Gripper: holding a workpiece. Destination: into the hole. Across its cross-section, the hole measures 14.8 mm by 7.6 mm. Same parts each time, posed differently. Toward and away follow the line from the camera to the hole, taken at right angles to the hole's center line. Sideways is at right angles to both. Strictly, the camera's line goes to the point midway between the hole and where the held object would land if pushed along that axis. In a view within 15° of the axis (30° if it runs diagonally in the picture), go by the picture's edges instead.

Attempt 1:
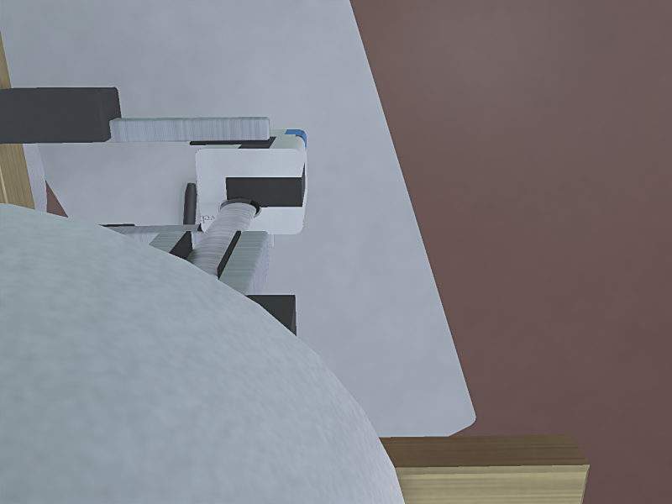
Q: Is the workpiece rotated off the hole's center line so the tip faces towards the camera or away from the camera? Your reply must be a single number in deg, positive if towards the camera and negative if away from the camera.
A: 0.0
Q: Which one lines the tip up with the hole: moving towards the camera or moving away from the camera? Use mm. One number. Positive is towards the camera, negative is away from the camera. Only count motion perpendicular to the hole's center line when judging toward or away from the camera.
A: 0.0
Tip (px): (238, 210)
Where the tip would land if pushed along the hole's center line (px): (239, 208)
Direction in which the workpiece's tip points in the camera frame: [-0.02, -0.34, 0.94]

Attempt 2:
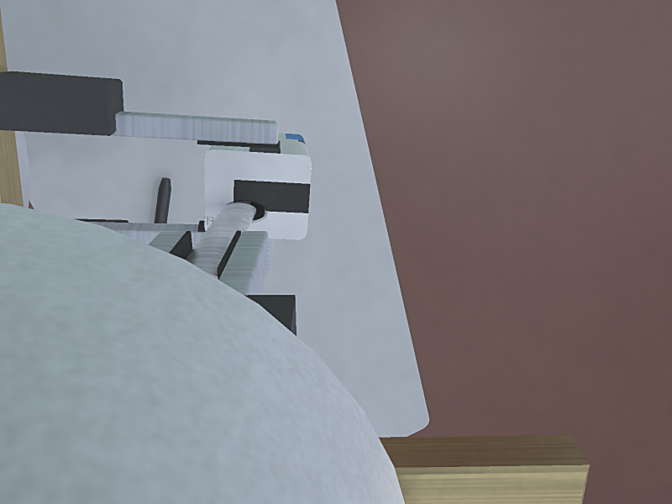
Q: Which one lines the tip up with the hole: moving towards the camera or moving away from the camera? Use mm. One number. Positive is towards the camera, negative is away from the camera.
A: -0.1
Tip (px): (238, 210)
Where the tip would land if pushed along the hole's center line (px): (238, 210)
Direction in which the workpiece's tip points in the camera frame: [-0.02, -0.34, 0.94]

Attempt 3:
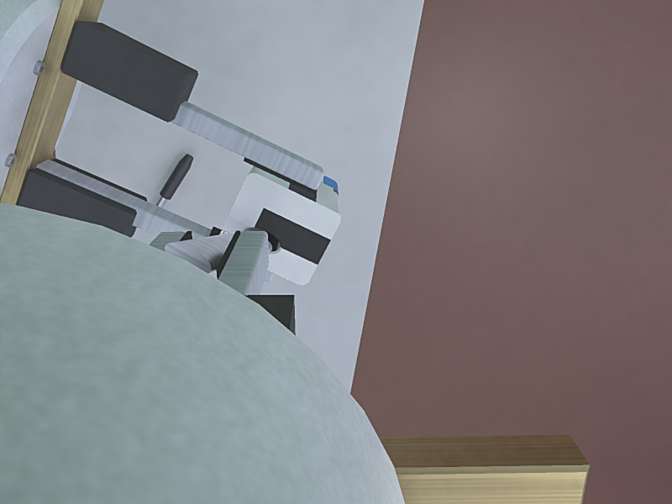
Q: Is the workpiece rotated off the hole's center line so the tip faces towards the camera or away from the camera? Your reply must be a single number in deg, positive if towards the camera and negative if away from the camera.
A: -11.4
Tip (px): (256, 241)
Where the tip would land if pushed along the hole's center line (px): (257, 239)
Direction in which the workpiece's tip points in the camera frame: [0.10, -0.08, 0.99]

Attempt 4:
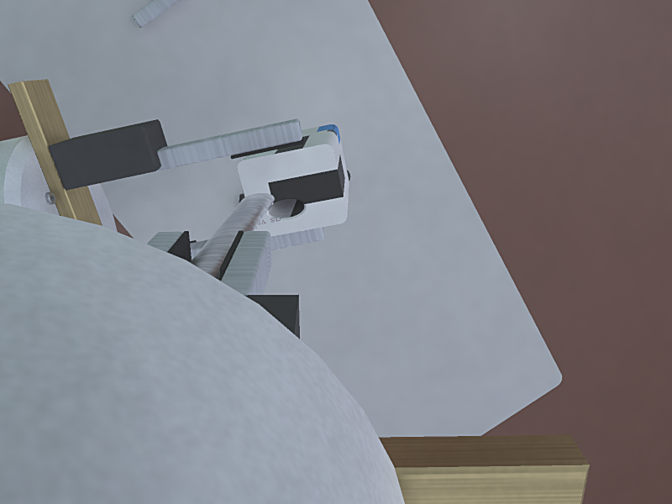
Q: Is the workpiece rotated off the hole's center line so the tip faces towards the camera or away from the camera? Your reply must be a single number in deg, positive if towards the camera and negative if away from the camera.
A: 5.2
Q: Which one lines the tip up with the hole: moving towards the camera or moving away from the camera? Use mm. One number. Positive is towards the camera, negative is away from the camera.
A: -2.6
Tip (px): (257, 201)
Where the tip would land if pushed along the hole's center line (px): (264, 190)
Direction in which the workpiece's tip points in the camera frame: [0.11, -0.41, 0.90]

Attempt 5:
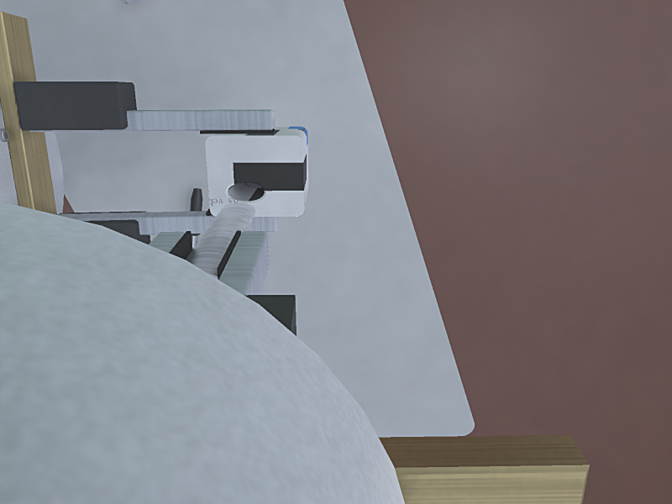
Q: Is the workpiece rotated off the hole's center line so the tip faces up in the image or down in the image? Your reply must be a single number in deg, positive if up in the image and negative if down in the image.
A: 3.1
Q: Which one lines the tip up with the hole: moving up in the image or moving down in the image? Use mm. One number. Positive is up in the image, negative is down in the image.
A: 3.3
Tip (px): (238, 210)
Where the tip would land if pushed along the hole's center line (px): (246, 200)
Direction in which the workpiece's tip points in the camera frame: [-0.02, -0.34, 0.94]

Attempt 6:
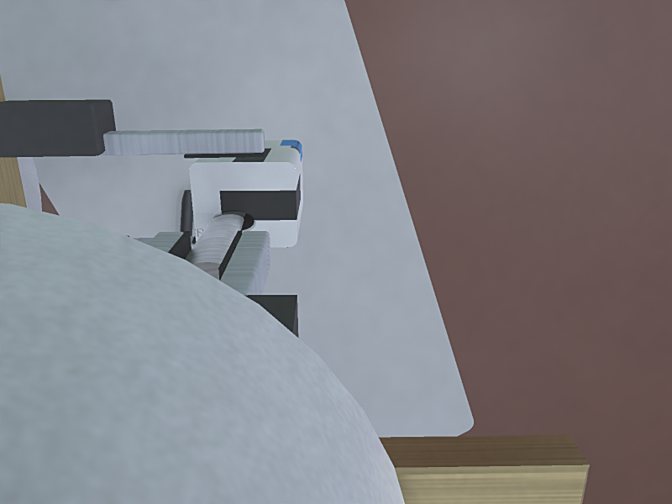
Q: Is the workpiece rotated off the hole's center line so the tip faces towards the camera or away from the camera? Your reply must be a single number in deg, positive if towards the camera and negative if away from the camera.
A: -7.4
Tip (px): (226, 222)
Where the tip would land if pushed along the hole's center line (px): (226, 221)
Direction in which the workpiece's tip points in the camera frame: [-0.10, -0.24, 0.97]

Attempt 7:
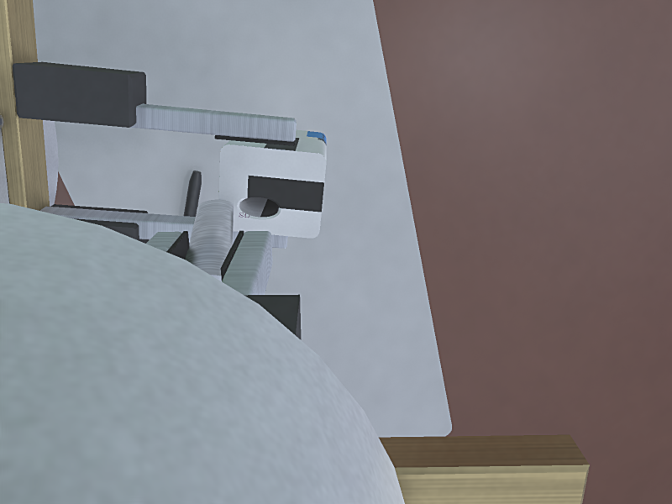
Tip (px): (216, 207)
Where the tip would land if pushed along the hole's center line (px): (217, 205)
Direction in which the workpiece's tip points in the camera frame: [-0.16, -0.36, 0.92]

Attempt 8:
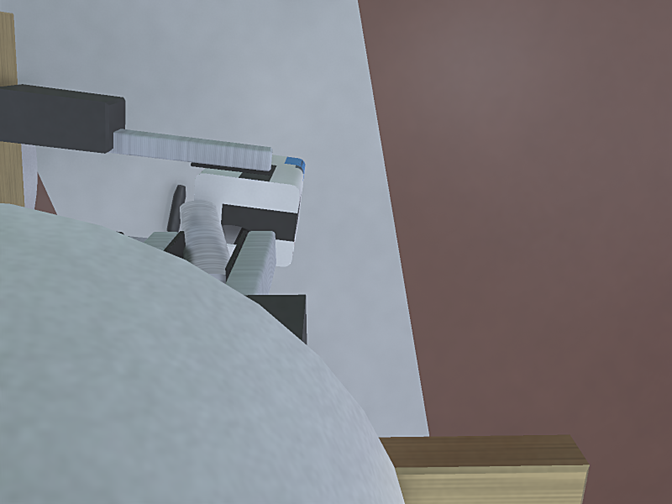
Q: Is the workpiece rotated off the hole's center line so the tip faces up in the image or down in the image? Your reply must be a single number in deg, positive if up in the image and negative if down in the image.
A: 1.9
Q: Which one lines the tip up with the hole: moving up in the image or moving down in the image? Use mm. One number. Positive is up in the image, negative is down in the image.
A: -11.4
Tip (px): (198, 208)
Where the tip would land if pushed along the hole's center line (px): (199, 206)
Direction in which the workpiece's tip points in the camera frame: [-0.28, -0.35, 0.89]
